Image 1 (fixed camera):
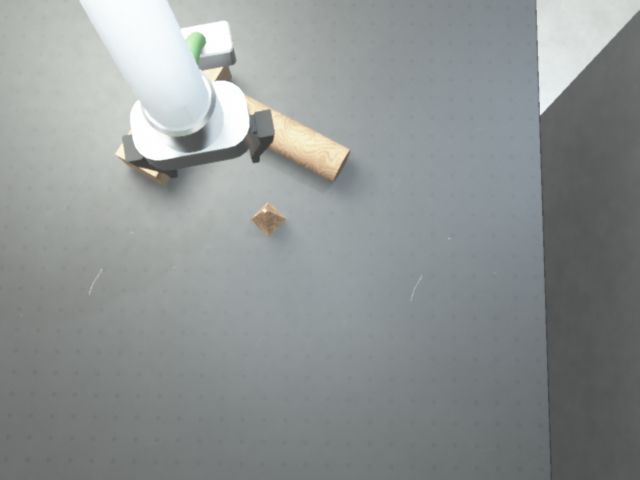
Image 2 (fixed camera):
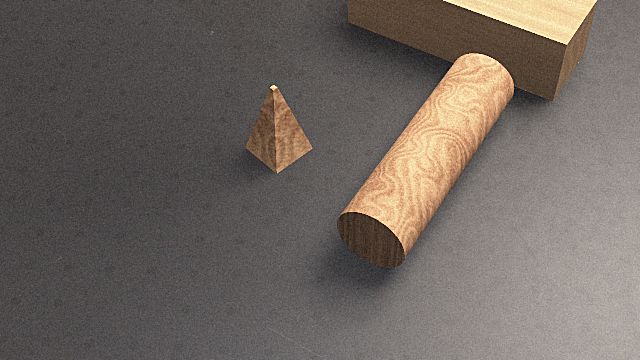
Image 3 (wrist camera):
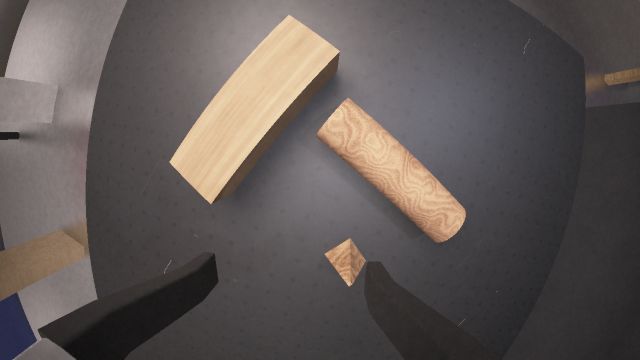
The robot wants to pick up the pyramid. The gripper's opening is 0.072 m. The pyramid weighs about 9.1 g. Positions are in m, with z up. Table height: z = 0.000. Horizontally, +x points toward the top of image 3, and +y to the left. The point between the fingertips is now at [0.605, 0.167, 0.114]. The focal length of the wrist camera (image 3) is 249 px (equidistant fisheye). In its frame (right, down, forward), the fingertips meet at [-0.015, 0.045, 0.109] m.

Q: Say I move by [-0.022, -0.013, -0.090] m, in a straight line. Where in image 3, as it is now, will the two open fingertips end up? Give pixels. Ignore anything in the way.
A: [278, 245] and [364, 248]

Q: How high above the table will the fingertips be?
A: 0.024 m

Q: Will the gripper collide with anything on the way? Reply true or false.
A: false

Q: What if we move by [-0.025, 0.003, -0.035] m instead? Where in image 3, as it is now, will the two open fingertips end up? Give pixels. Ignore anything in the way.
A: [238, 279] and [350, 285]

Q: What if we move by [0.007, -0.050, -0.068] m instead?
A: [322, 220] and [418, 220]

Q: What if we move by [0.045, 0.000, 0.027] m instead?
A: [174, 184] and [384, 191]

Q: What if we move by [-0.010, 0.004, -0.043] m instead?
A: [239, 252] and [349, 258]

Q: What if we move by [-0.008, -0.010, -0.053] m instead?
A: [262, 245] and [367, 248]

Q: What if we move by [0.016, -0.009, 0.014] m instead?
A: [218, 250] and [395, 258]

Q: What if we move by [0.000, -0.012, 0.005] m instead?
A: [234, 274] and [391, 280]
